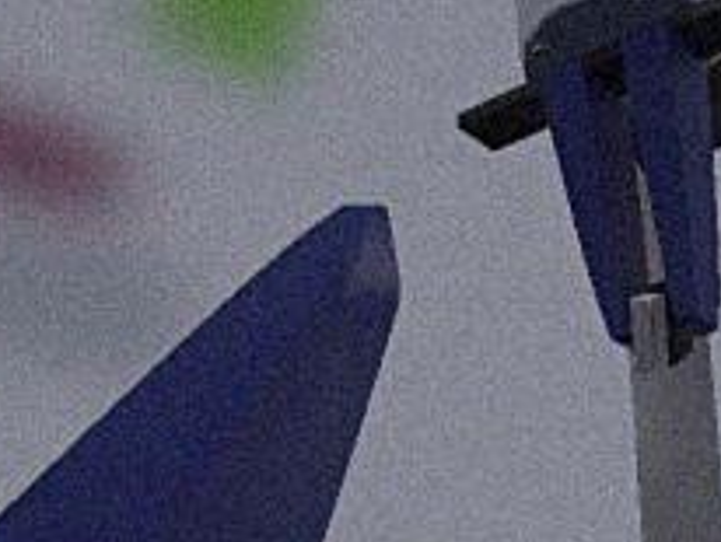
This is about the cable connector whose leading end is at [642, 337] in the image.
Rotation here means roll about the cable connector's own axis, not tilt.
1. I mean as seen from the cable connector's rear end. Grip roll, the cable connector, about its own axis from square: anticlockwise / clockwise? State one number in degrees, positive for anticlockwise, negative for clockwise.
15.6
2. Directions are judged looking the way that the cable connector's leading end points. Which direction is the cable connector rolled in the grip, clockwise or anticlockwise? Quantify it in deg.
Anticlockwise, 15.6 deg
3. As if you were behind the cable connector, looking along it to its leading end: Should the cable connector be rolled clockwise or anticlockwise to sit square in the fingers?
Clockwise
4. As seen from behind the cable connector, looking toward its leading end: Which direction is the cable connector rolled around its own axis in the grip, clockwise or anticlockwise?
Anticlockwise
